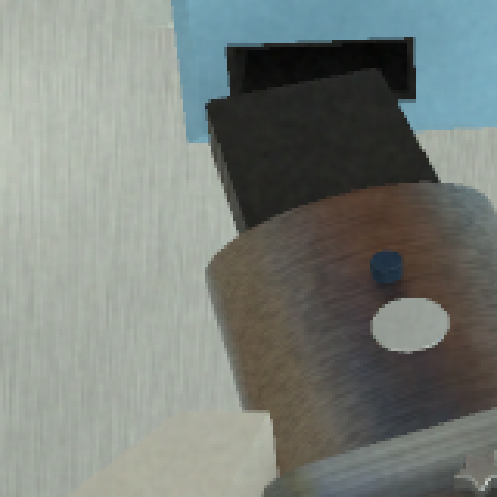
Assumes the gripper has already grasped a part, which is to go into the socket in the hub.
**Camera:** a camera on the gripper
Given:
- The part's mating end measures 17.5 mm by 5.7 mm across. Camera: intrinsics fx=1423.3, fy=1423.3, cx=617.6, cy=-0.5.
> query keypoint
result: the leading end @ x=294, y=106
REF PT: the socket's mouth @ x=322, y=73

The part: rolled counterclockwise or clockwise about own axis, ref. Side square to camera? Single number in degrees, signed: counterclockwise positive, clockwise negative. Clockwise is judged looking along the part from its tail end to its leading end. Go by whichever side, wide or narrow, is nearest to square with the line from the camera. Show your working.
Across its leading end, its midline runs from x=211, y=123 to x=375, y=90
Square to the camera, that would run from x=216, y=140 to x=371, y=73
So it's rolled about 15° clockwise
Answer: -15

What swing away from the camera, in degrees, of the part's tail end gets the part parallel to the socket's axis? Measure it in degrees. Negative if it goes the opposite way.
-3

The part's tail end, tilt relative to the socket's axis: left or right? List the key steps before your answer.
Leading end at x=294, y=106
50 mm back along its center line: x=450, y=464
If it were straight, that would be at x=249, y=443
The difference has a component of 204.4 px right
At about 14.12 px/mm, that's 204.4 / 14.12 = 14.5 mm
Its tail end leans asin(14.5 / 50) = 17° that way, so its leading end points left
Answer: right

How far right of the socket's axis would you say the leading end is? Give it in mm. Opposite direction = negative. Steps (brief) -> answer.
Leading end at x=294, y=106, socket at x=322, y=73
Gap along the axis ≈ 5.2 mm
Pushed straight in, it lands at x=297, y=83
Its miss has a component of 23.4 px left
Scale that way ≈ 9.77 px/mm
Offset = 23.4 / 9.77 = 2.4 mm
Answer: -2.4

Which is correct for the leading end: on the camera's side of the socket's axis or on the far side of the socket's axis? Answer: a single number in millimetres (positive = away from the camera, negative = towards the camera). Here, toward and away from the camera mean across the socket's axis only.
+1.4

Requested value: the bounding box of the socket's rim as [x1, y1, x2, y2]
[233, 44, 409, 102]

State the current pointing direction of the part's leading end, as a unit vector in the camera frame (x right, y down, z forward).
[-0.41, -0.47, 0.78]

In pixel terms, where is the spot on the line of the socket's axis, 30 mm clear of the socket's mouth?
x=306, y=231

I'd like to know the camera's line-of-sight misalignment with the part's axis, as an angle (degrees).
35°

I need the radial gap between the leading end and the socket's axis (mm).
2.8 mm
